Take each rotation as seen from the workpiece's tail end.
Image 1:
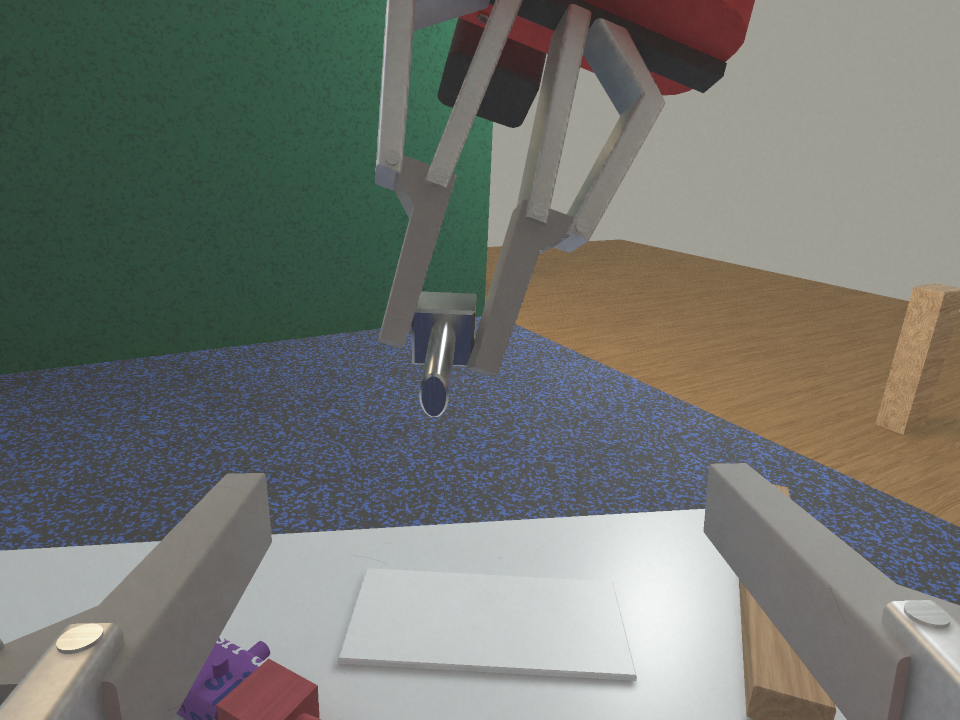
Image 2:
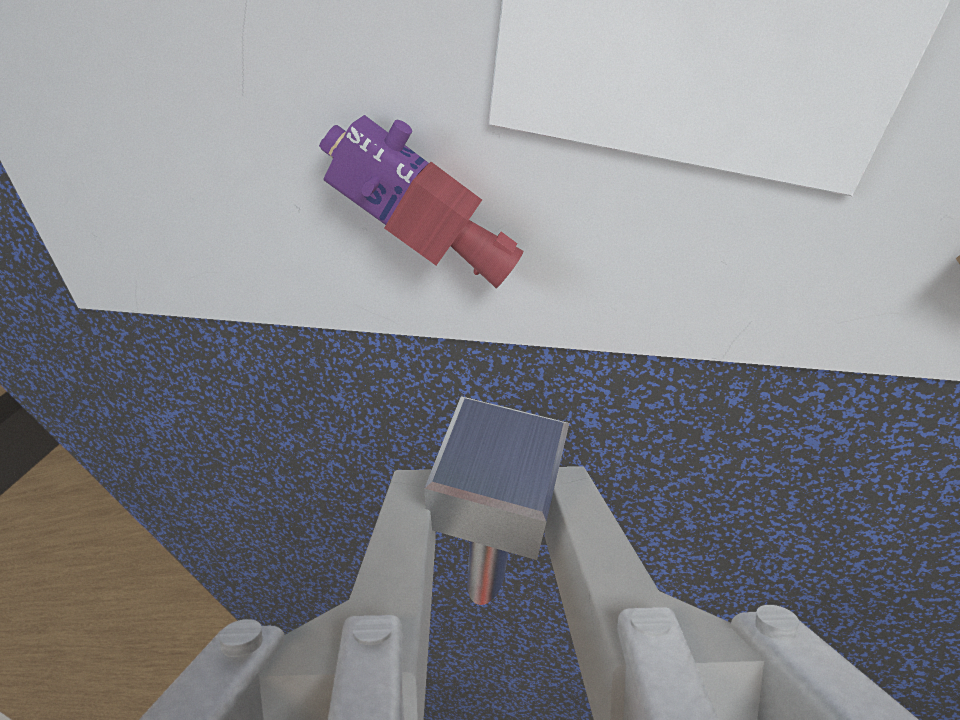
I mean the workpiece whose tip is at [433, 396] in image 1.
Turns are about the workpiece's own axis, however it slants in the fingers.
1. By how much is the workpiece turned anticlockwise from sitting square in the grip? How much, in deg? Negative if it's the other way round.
-17.7

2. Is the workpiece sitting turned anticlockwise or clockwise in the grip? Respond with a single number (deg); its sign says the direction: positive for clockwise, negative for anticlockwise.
17.7
